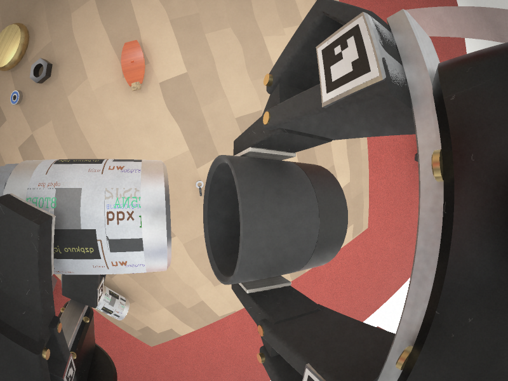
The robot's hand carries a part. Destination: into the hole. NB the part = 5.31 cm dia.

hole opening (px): (216, 220)
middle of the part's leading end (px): (164, 215)
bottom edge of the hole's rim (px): (219, 275)
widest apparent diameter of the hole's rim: 115 px
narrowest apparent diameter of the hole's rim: 33 px
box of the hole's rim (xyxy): [204, 162, 237, 277]
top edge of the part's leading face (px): (163, 166)
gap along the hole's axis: 24 mm
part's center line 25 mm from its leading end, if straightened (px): (114, 215)

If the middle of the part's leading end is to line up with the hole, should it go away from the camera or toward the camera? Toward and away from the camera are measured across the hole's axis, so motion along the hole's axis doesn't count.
toward

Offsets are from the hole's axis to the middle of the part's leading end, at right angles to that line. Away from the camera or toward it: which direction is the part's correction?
Toward the camera.

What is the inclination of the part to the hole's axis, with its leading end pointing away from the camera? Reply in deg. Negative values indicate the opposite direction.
4

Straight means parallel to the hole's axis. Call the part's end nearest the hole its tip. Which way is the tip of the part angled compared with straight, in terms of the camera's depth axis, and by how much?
Away from the camera, 4°

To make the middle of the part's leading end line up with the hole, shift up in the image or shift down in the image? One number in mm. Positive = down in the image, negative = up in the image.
3
